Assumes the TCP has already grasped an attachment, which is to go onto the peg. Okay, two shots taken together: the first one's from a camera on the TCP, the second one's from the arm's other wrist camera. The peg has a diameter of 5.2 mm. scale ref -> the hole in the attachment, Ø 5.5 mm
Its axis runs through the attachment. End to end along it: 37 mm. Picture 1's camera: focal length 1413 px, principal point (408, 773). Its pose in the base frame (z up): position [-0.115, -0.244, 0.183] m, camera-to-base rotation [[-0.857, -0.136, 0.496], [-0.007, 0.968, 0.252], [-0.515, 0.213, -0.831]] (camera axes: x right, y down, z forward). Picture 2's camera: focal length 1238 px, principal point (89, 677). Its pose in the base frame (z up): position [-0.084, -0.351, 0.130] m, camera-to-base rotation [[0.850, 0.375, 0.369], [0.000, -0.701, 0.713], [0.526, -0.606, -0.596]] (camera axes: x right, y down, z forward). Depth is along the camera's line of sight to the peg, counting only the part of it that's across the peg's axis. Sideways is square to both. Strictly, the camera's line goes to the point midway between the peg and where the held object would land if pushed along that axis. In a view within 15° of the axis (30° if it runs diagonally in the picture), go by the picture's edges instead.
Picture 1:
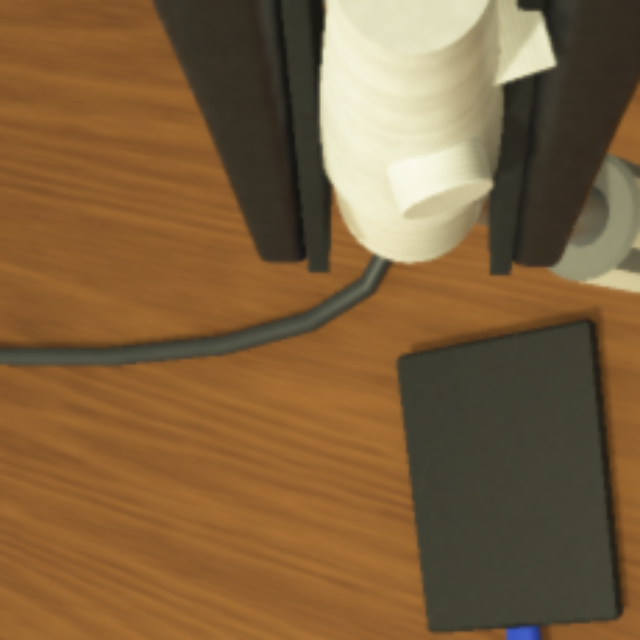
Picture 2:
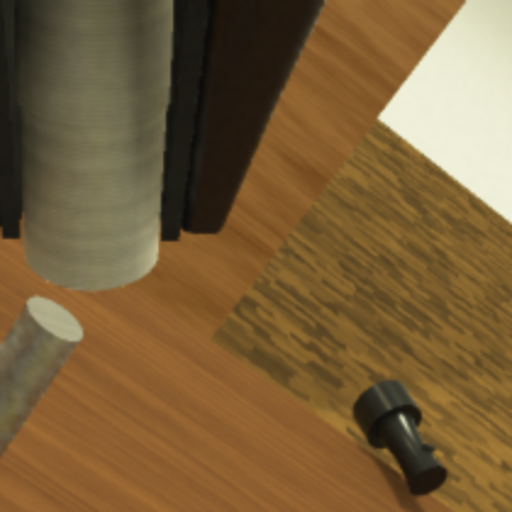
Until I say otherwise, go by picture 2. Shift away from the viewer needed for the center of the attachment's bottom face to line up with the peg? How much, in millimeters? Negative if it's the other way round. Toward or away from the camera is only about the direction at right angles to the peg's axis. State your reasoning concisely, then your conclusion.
Picture 2: leading end at (90, 255), peg at (55, 318)
Picture 1: leading end at (410, 185), peg at (448, 178)
Let g be the gap along the axis, d the offset away from picture 2's camera, and s the offset to the right in picture 2
s ≈ -0.4 mm
In picture 2 it looks 5.5 mm out along the axis: 0.91 g + 0.42 d = 5.5
In picture 1 it looks 1.1 mm across the axis (down is positive): 1.0 d + 0.03 s = 1.1
Solving: g = 5.5 mm, d = 1.1 mm
Final answer: -1.1

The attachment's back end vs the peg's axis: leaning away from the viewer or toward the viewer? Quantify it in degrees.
toward, 15°

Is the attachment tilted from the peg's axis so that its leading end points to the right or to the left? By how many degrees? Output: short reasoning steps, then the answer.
Leading end at (90, 255)
10 mm back along its center line: (92, 129)
If it were straight, that would be at (162, 144)
The difference has a component of 66.7 px to the left
At about 14.15 px/mm, that's 66.7 / 14.15 = 4.7 mm
Its back end leans asin(4.7 / 10) = 28° that way, so its leading end points to the right
Final answer: right, 28°
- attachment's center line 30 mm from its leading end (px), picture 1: (412, 26)
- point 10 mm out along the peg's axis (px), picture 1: (374, 157)
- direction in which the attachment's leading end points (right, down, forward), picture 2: [-0.01, 0.64, 0.77]
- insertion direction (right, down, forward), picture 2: [-0.53, 0.61, 0.60]
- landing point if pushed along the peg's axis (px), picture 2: (54, 310)
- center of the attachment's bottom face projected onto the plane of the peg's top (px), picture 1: (449, 195)

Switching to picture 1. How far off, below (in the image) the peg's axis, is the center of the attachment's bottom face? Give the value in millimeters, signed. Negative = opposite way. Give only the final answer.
1.1

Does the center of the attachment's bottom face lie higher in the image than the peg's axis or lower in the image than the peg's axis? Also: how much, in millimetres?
lower, 1.1 mm

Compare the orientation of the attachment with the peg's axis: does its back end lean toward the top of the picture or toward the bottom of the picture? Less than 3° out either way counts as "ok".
up

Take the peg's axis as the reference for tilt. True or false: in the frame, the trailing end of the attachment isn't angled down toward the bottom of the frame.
True
